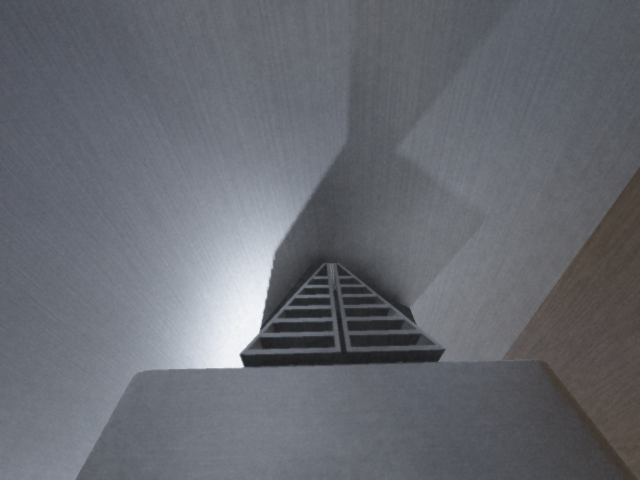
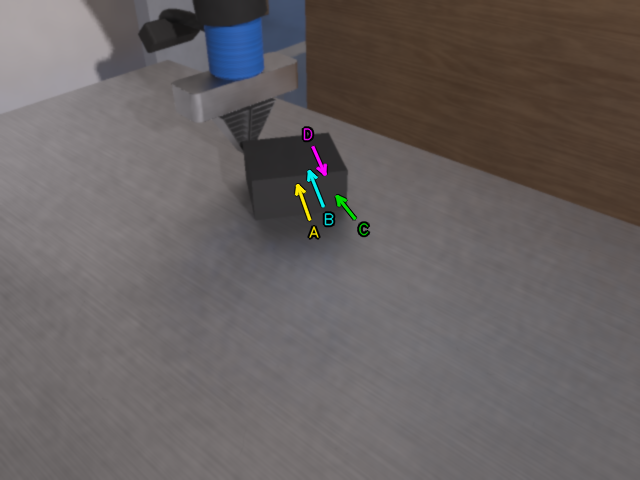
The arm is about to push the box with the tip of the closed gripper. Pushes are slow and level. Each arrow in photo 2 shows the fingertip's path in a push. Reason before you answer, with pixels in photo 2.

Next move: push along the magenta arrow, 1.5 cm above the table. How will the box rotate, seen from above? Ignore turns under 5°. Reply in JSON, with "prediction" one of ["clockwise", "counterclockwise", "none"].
Center of mass: (293, 174)
Path: (313, 147) to (324, 173)
Looking along the push, its line passes 3.4 cm left of the center of mass.
Pushing on the left turns it clockwise.
Answer: {"prediction": "clockwise"}
